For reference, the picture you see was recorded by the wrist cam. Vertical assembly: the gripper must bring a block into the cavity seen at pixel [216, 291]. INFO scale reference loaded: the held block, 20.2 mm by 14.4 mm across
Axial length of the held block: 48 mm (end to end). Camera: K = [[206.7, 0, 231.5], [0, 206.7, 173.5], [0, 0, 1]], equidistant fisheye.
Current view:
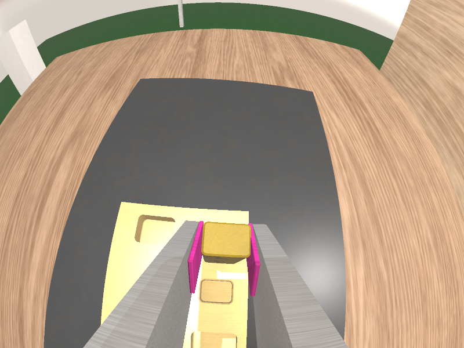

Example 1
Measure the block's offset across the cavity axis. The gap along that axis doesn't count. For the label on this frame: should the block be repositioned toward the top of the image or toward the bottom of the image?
Bottom

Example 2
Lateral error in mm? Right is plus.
3 mm

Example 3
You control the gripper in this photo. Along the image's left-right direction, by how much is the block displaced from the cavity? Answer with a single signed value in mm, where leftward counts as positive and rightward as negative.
-3 mm

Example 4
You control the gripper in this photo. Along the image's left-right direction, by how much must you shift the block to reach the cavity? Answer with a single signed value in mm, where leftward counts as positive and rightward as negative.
+3 mm

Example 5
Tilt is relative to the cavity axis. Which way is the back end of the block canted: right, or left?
It's canted right.

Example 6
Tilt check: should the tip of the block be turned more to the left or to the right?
right

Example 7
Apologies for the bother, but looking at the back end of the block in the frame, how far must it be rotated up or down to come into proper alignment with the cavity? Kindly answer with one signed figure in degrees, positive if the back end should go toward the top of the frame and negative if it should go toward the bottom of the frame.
+4°

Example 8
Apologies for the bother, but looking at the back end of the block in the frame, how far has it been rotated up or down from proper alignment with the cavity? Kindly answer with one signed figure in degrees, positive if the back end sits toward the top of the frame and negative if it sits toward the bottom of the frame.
-4°
